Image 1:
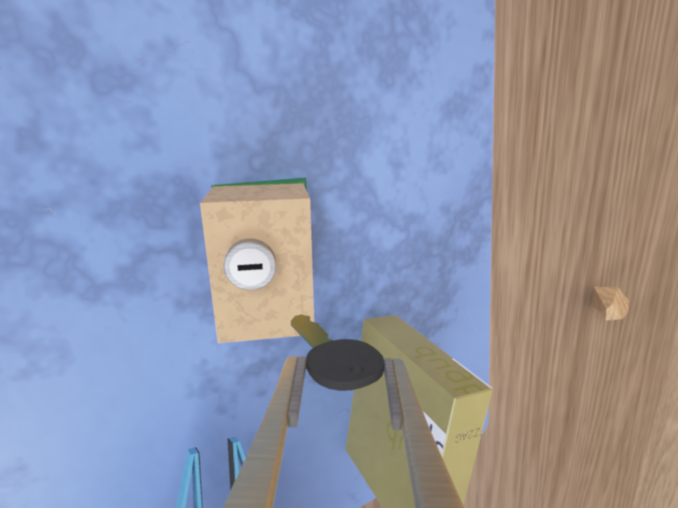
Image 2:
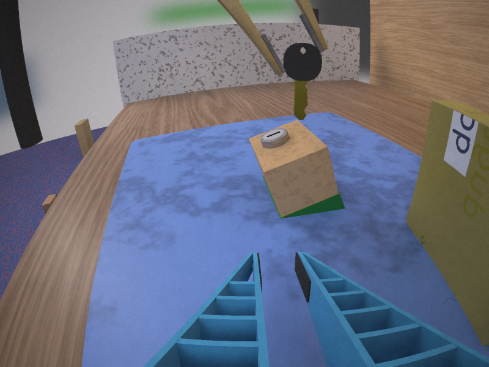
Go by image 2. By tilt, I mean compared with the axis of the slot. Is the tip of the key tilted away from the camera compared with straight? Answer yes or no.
no

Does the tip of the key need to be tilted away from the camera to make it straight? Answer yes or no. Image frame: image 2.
yes

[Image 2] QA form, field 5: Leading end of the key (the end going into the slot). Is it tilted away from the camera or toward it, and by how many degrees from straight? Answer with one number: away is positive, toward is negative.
-5°

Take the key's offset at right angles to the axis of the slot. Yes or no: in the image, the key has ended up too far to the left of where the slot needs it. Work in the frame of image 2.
No

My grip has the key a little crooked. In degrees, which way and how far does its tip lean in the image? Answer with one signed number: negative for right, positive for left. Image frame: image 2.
20°

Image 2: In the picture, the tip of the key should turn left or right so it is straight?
right

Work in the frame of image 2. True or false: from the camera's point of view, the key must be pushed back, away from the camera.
True

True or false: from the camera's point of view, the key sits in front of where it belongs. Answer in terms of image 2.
True
